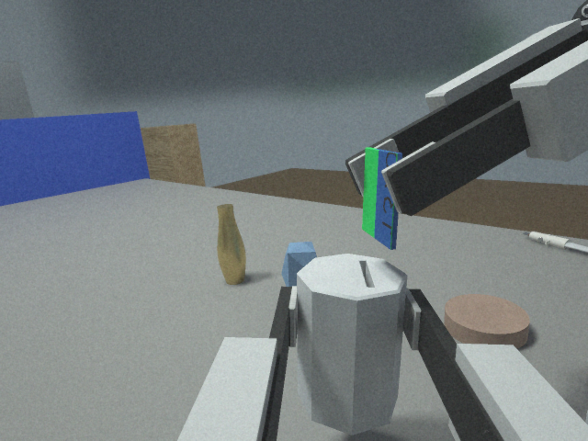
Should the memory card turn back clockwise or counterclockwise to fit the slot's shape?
clockwise
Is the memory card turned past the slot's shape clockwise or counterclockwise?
counterclockwise
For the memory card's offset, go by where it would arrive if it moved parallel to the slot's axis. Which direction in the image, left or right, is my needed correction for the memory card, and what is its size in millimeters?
Left, 3.3 mm
